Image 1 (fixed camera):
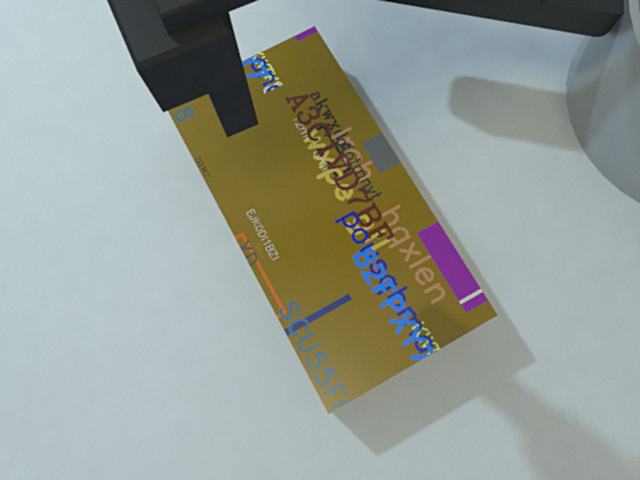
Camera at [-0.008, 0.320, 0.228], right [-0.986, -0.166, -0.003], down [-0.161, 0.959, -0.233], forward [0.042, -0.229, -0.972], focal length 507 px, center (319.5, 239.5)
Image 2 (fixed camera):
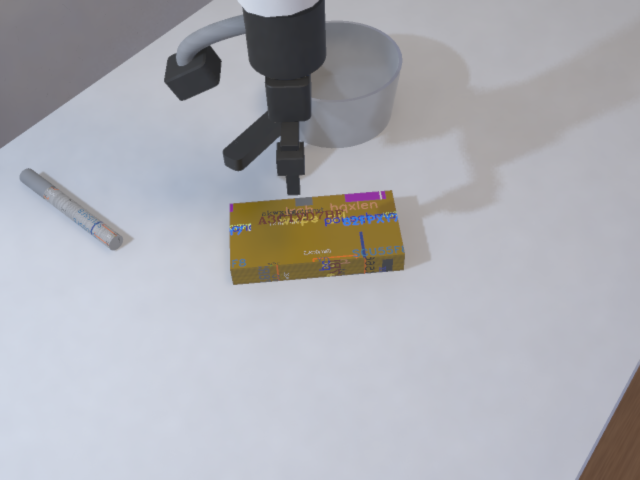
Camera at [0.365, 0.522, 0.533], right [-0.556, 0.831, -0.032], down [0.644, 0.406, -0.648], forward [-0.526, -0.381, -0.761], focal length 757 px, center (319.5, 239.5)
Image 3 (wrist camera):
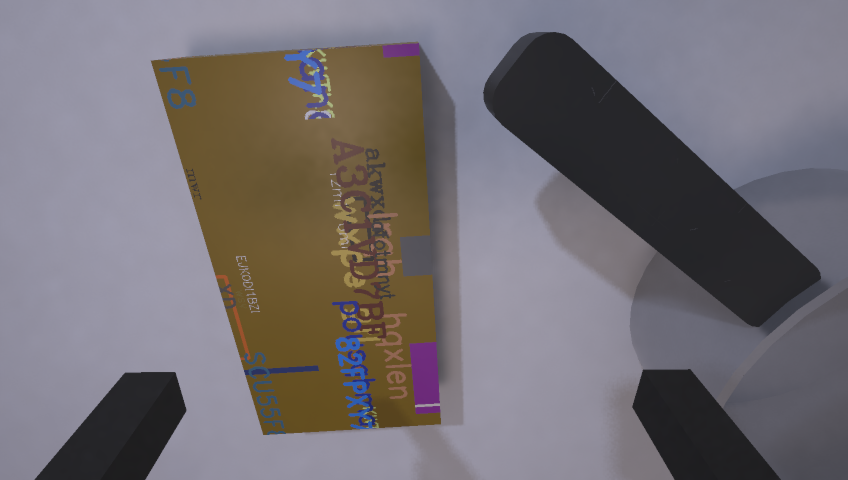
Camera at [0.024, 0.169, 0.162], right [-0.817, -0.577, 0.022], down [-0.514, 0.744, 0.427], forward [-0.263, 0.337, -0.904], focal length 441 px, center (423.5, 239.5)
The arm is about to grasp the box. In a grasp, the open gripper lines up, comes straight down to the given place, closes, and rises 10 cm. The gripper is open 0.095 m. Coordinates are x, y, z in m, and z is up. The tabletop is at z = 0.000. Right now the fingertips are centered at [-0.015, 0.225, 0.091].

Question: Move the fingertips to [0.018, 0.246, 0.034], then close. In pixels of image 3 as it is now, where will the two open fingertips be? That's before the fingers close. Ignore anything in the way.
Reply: [146, 255] and [440, 256]

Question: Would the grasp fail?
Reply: Yes.

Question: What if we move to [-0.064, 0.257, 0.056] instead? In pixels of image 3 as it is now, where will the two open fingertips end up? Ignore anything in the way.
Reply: [336, 433] and [617, 430]
